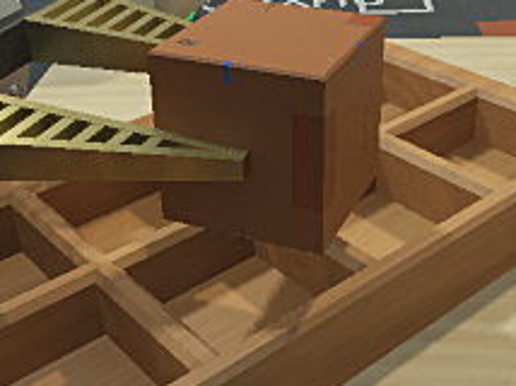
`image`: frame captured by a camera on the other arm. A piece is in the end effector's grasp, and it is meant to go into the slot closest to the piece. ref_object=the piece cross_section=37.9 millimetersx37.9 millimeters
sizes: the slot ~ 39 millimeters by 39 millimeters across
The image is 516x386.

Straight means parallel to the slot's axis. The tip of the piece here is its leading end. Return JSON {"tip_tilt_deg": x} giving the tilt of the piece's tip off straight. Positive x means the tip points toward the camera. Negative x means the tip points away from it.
{"tip_tilt_deg": 2}

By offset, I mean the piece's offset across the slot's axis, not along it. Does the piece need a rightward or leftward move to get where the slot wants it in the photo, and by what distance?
Leftward, 9.9 mm

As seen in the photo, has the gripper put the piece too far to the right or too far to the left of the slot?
It has put it too far to the right.

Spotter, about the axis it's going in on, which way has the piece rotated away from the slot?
Counterclockwise

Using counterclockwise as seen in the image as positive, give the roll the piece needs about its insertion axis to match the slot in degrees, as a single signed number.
-27

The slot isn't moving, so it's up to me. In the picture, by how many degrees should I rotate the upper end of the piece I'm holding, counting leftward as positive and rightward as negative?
2°

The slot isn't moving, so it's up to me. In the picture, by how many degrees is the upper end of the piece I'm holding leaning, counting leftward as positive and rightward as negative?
-2°

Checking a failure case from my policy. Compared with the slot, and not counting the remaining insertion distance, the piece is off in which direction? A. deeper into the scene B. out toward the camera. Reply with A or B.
A
